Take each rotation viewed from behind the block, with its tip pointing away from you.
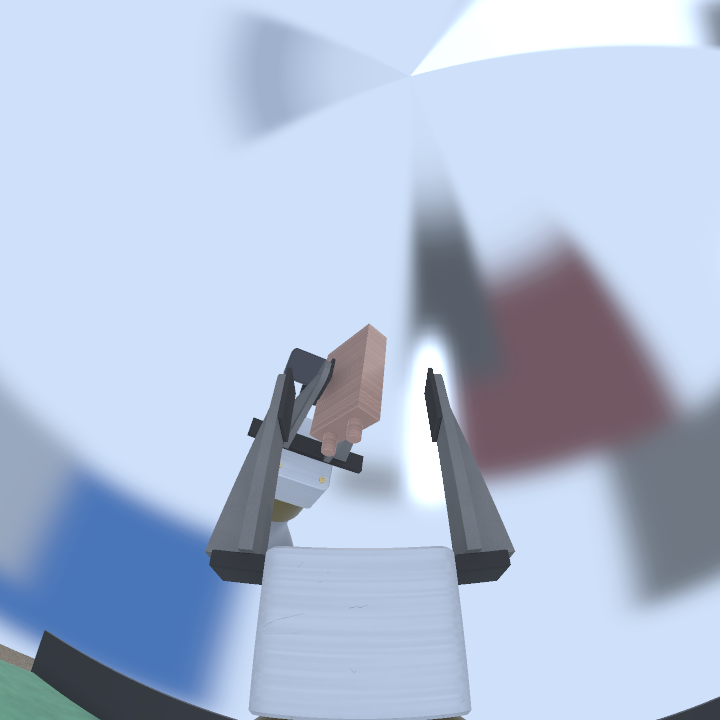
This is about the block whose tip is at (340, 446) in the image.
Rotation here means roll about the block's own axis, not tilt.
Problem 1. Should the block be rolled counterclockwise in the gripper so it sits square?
No

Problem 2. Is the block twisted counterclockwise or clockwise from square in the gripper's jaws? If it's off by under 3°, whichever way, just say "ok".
Counterclockwise
